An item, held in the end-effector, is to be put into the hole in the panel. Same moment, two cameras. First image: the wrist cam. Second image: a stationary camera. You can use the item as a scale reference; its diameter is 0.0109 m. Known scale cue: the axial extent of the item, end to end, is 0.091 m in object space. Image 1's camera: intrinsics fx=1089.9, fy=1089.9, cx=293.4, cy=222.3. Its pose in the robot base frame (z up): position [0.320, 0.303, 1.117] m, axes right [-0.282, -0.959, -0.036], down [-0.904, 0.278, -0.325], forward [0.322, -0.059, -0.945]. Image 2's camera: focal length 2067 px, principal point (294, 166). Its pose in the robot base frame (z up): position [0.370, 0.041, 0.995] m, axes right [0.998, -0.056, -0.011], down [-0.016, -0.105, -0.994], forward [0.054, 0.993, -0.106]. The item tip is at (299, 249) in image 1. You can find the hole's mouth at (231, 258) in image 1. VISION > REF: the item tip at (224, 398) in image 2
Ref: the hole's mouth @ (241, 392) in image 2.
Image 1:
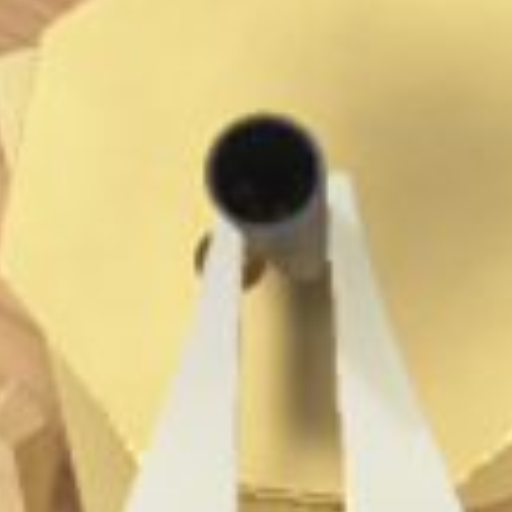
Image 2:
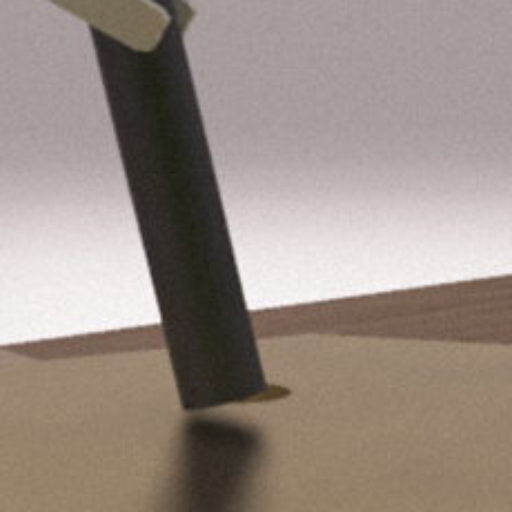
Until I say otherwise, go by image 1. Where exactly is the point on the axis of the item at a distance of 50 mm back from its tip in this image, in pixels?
(286, 220)

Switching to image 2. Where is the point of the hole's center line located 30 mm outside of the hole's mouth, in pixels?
(238, 162)

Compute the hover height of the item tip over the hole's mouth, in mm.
1.9 mm

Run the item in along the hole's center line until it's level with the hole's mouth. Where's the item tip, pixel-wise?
(224, 413)

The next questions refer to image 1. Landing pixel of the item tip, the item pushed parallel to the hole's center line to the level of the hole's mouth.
(300, 253)

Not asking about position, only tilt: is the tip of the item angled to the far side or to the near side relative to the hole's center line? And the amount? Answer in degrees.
far side, 13°

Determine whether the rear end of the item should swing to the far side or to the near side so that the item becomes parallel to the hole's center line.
far side

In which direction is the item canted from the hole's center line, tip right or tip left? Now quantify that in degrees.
right, 3°

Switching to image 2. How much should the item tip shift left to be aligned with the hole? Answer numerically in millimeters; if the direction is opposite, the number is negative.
-2.2
